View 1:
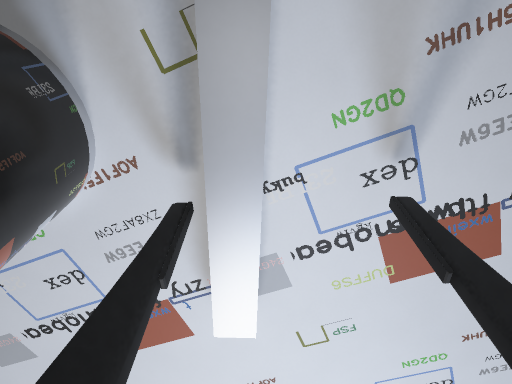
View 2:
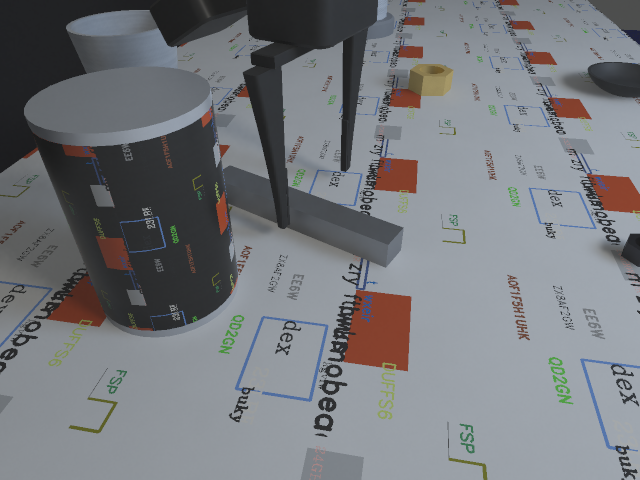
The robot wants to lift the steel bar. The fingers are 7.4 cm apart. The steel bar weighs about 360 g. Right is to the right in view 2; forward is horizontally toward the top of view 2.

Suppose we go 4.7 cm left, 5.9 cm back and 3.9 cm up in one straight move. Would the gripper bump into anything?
Yes
